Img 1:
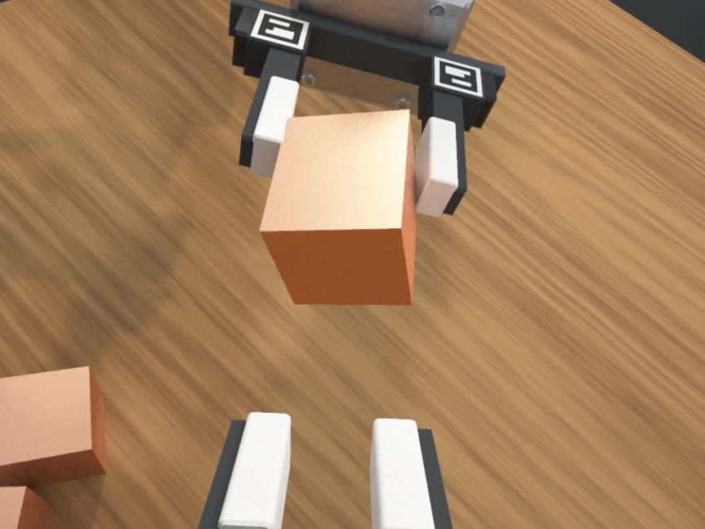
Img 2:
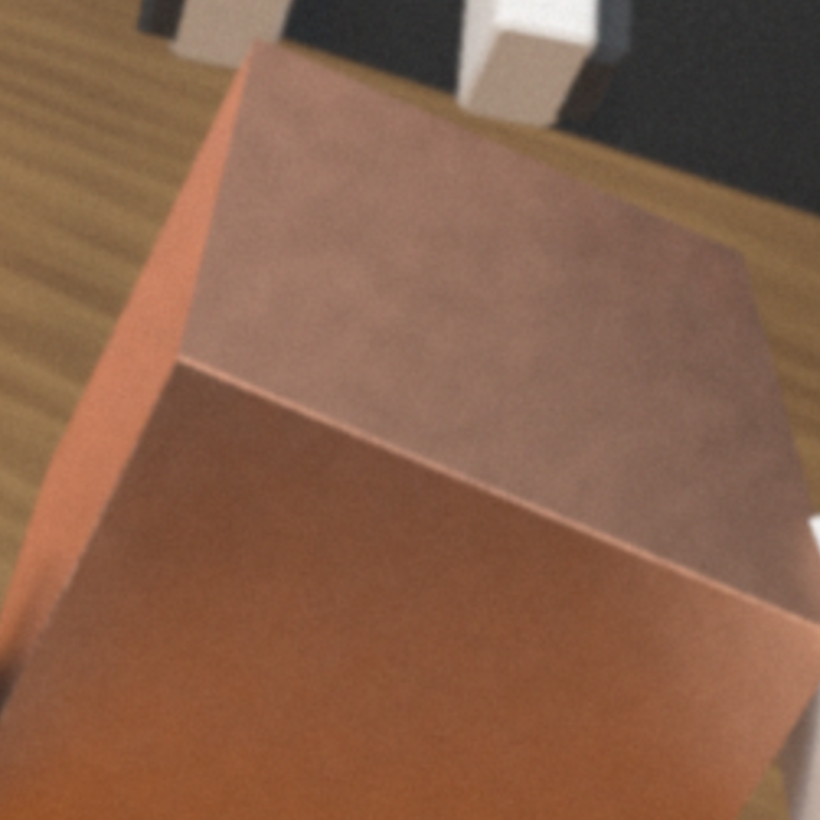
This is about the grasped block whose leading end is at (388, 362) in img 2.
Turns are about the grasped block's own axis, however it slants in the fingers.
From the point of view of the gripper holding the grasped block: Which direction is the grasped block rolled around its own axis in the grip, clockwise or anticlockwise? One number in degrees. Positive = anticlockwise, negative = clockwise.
-23

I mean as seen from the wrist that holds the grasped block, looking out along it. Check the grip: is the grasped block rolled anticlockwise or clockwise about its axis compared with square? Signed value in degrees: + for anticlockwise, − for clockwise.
-23

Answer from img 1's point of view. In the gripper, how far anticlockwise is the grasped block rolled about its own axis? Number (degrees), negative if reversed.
23
